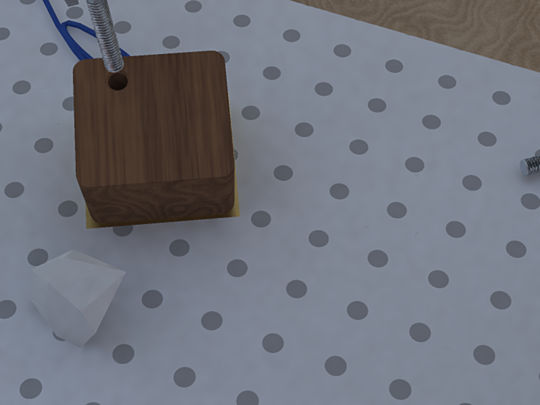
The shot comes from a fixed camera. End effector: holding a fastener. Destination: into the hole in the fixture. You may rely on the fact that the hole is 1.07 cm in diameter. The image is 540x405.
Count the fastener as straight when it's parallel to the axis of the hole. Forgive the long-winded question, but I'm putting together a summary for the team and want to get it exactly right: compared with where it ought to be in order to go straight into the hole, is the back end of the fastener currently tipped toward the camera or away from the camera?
Away
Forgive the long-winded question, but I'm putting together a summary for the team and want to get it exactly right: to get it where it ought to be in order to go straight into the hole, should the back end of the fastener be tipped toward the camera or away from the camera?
Toward
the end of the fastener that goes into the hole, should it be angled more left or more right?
left
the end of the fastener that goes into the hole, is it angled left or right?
right
